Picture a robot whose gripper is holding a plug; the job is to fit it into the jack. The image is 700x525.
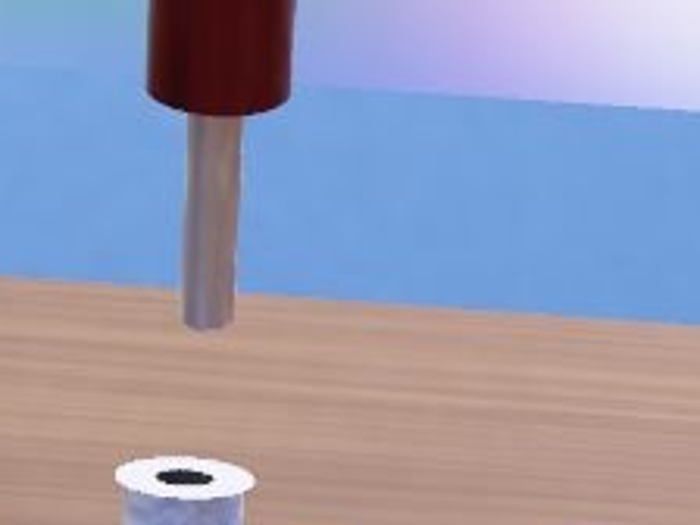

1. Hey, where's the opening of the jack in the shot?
(184, 478)
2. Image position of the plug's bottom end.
(205, 323)
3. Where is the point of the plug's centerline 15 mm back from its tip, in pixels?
(215, 128)
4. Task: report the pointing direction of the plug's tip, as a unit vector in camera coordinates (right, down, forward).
[-0.04, 0.82, 0.57]
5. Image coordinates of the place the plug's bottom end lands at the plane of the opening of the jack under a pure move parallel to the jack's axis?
(197, 476)
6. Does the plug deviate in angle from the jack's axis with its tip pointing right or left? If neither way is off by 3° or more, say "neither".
neither
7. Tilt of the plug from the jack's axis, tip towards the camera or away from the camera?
Away
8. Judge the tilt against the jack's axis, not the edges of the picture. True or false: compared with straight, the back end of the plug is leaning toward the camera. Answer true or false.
true
